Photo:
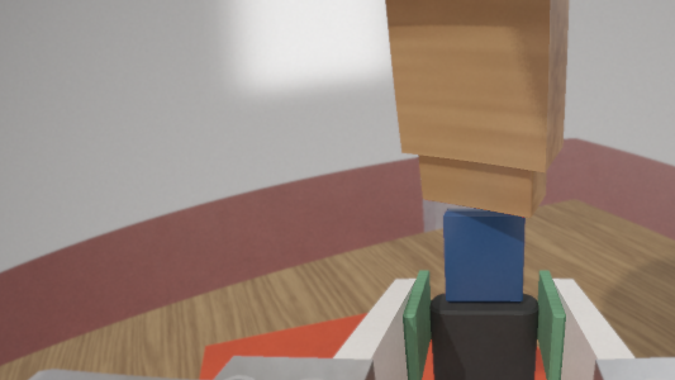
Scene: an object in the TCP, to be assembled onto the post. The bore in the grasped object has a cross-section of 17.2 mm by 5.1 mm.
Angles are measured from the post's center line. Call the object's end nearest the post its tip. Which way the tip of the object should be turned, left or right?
It should be turned to the left.

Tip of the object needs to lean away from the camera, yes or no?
No

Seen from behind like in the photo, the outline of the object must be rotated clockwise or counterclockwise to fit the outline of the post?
counterclockwise
